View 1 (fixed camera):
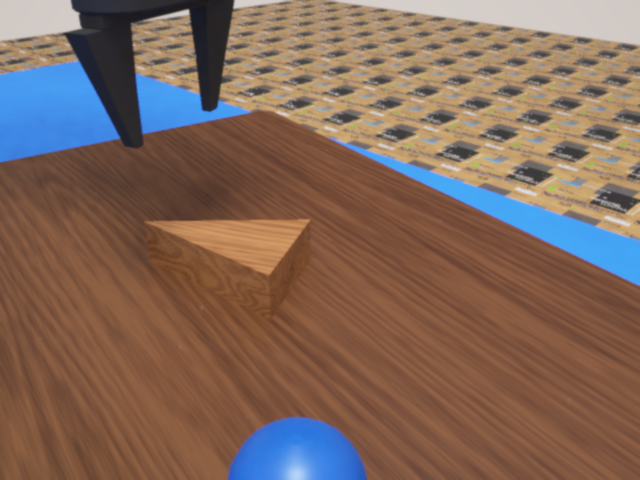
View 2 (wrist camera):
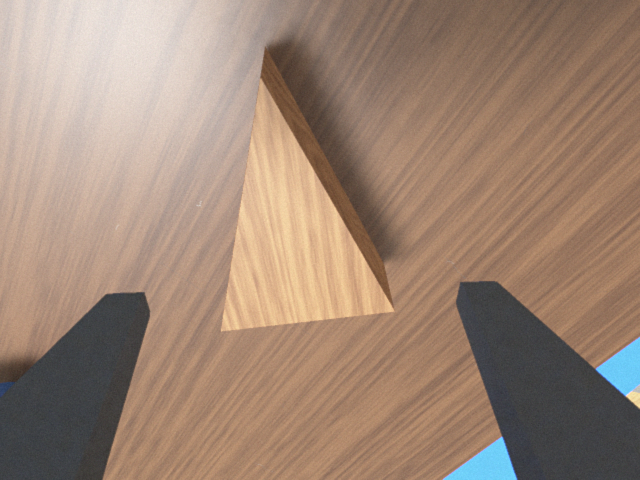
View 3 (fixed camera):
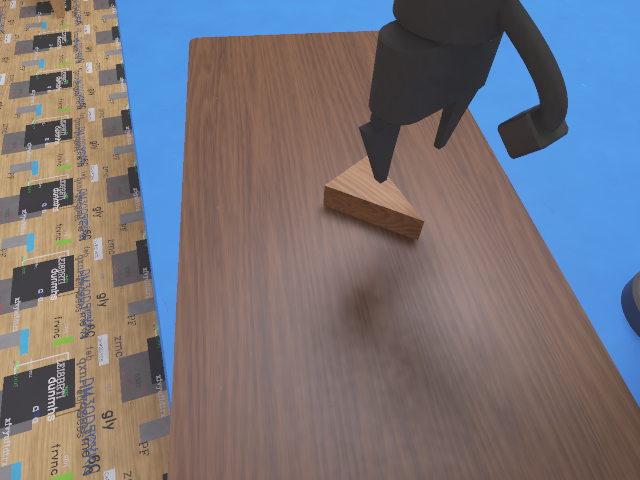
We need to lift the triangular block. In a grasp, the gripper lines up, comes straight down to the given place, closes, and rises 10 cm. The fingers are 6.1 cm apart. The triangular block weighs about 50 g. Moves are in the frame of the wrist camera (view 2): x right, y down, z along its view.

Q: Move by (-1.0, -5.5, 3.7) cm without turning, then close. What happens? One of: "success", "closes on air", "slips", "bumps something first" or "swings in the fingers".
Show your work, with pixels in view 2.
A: Open fingertips: (159, 81) and (384, 77)
Their height above the table: 2.3 cm
Way in: clear.
The fingers overlap it by 0.5 cm from their tips.
Width at the pads: 0.3 cm
Once gripped, the pads press on it about 20° from head-on.
Weight: about 50 g
Center of mass: (294, 234), 5.9 cm horizontally from the middle of where it's gripped
The pads can hold that.
Answer: success
